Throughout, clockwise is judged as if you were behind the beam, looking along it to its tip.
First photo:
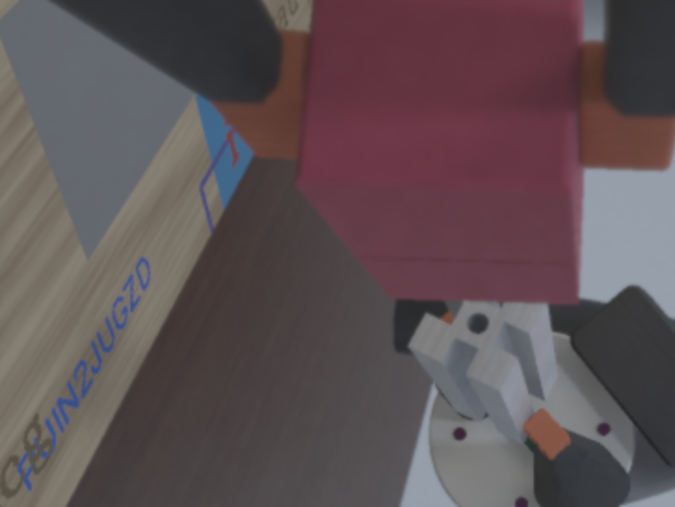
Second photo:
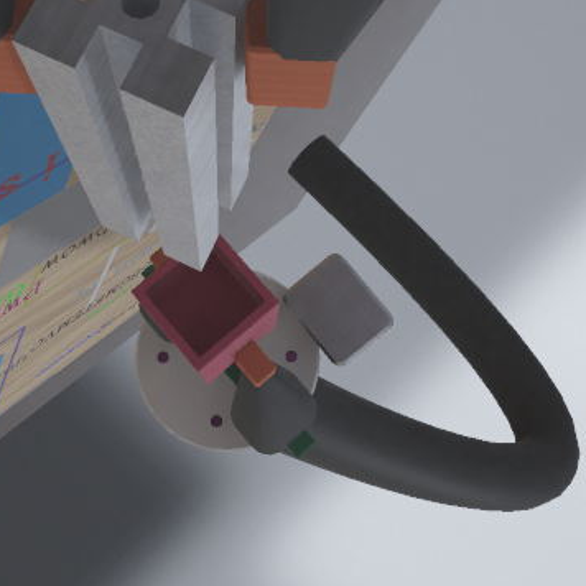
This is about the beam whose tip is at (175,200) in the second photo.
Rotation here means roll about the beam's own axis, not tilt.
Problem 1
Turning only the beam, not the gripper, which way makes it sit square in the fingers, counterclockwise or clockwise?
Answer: Counterclockwise

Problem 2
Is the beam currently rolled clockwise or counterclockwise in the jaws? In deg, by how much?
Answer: Clockwise, 22°
